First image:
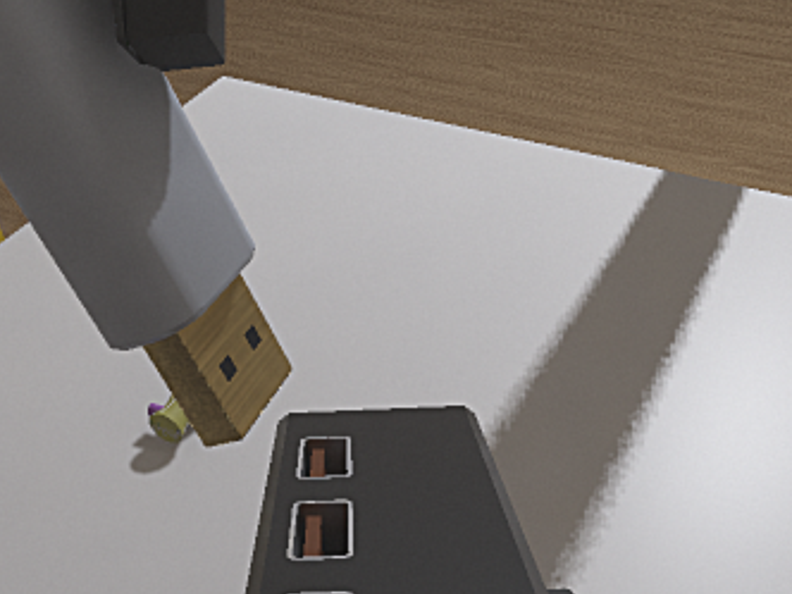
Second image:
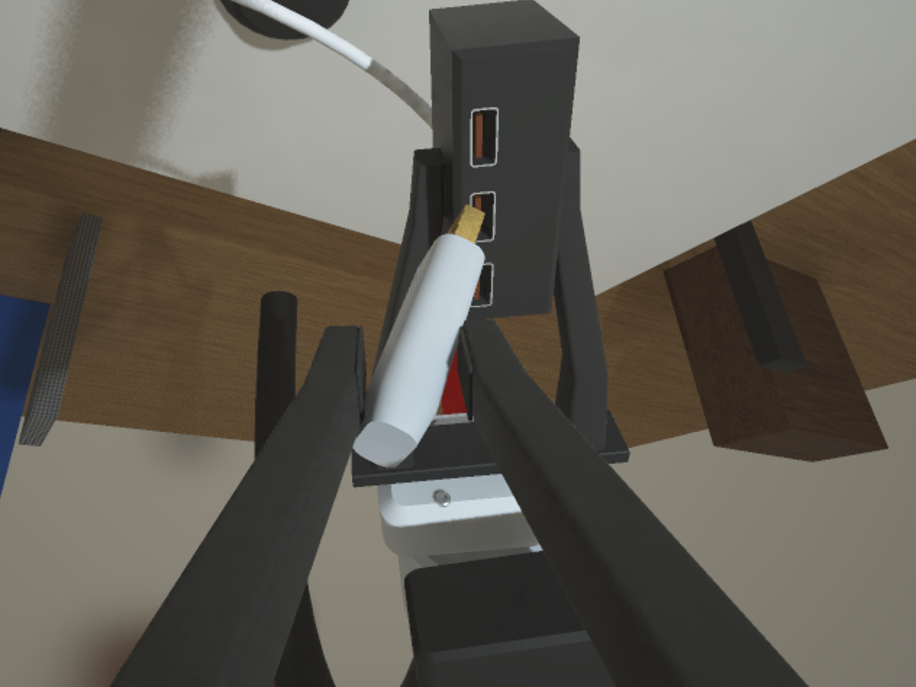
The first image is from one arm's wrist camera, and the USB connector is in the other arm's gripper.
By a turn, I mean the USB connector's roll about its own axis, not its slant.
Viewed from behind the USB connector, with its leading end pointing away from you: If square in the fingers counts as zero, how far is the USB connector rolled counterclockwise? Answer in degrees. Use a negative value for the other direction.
-23
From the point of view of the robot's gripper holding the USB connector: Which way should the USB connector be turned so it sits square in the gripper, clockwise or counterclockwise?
Counterclockwise
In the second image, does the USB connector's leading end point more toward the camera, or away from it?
Away
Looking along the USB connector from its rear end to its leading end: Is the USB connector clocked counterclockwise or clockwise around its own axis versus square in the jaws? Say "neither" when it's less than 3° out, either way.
Clockwise
